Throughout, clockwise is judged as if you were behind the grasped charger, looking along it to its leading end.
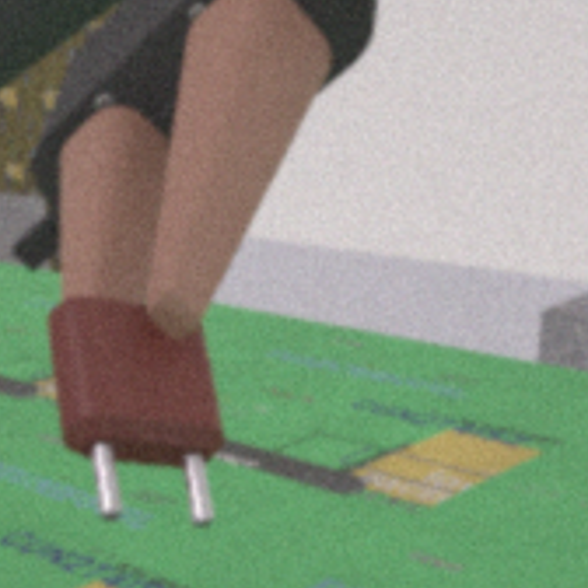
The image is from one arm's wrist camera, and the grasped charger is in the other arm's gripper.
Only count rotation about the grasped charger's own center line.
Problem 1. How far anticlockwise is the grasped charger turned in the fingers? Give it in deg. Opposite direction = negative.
-22
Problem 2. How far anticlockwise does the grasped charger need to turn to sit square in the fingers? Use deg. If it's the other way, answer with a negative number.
22
